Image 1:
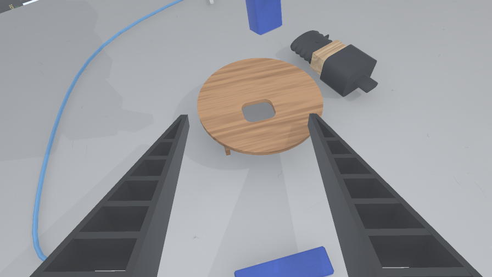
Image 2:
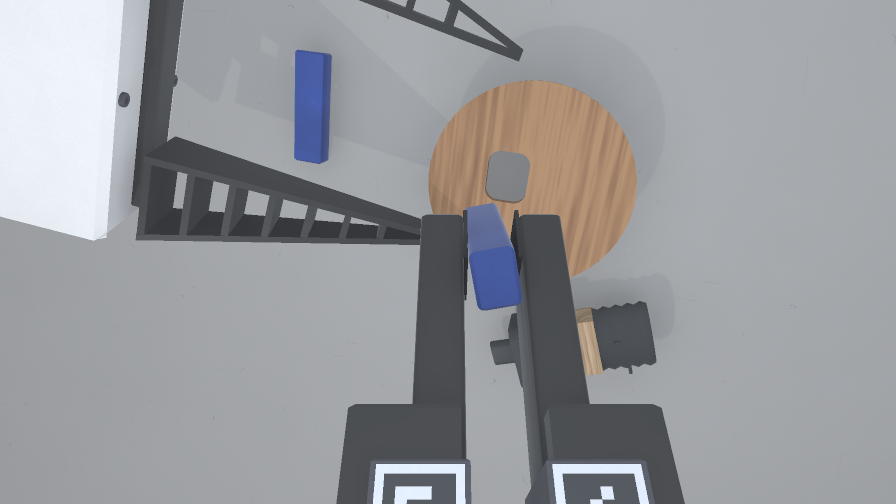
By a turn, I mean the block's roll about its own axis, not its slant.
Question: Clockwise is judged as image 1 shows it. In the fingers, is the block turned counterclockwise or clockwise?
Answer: Counterclockwise
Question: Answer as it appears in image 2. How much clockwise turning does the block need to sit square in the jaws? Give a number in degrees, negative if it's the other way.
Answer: +10
